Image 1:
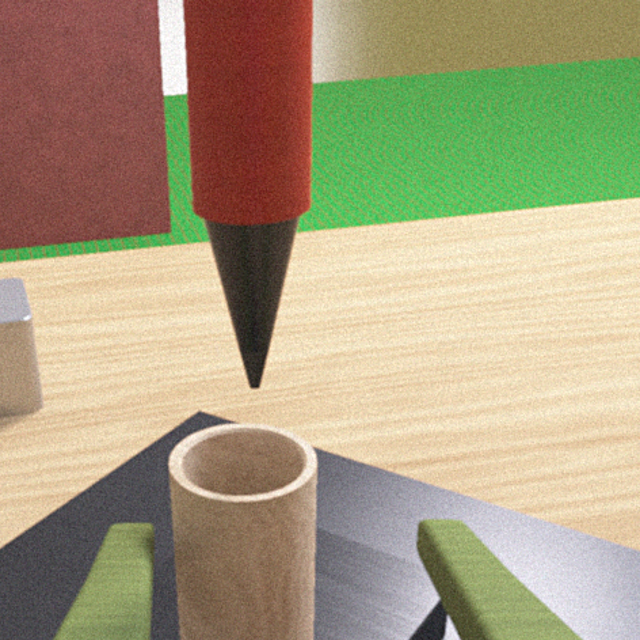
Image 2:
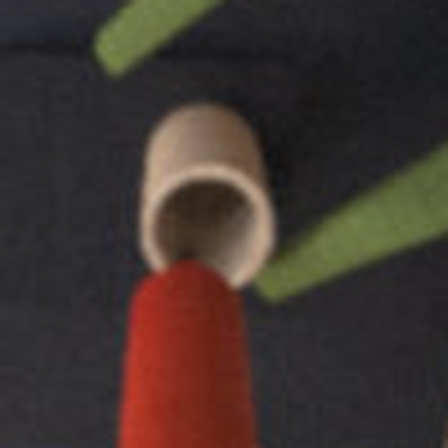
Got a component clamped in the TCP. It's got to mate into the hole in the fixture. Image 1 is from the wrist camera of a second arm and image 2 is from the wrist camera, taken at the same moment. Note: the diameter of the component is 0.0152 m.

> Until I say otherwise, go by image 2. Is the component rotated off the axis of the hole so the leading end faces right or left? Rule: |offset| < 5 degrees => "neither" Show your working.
Leading end at x=186, y=251
50 mm back along its center line: x=188, y=390
If it were straight, that would be at x=188, y=388
The difference has a component of 0.9 px left
At about 8.22 px/mm, that's 0.9 / 8.22 = 0.1 mm
Its rear end leans asin(0.1 / 50) = 0° that way
=> neither
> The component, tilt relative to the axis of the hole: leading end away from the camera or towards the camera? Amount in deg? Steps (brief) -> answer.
Leading end at x=186, y=251
50 mm back along its center line: x=188, y=390
If it were straight, that would be at x=188, y=388
The difference has a component of 2.0 px away from the camera
At about 7.55 px/mm, that's 2.0 / 7.55 = 0.3 mm
Its rear end leans asin(0.3 / 50) = 0° that way
=> 0 degrees
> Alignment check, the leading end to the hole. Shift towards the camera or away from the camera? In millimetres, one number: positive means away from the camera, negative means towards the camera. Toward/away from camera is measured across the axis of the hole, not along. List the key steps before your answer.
Image 2: leading end at x=186, y=251, hole at x=207, y=231
Image 1: leading end at x=254, y=387, hole at x=242, y=459
Let g be the gap along the axis, d the offset away from image 2's camera, and s the offset to the right in image 2
s ≈ -3.4 mm
In image 2 it looks 2.8 mm out along the axis: 0.31 g + 0.95 d + 0.03 s = 2.8
In image 1 it looks 10.2 mm out along the axis: 0.85 g + 0.26 d - 0.45 s = 10.2
Solving: g = 10.3 mm, d = -0.3 mm
=> 0.3
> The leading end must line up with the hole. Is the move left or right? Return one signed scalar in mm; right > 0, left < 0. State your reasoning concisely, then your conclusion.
Leading end at x=186, y=251, hole at x=207, y=231
Gap along the axis ≈ 10.2 mm
Pushed straight in, it lands at x=186, y=230
Its miss has a component of 20.9 px left
Scale that way ≈ 6.13 px/mm
Offset = 20.9 / 6.13 = 3.4 mm
=> 3.4
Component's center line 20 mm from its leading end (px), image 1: x=252, y=250
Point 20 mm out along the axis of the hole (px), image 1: x=239, y=331
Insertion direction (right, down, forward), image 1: [0.04, 0.88, 0.48]
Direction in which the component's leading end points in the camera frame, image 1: [0.05, 0.88, 0.47]
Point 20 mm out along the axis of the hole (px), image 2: x=210, y=274
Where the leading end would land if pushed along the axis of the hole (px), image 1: x=255, y=449
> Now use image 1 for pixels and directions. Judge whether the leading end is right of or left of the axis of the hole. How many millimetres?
2.0 mm right
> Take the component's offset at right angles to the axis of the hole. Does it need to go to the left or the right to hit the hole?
left
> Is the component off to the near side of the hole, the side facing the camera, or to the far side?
far
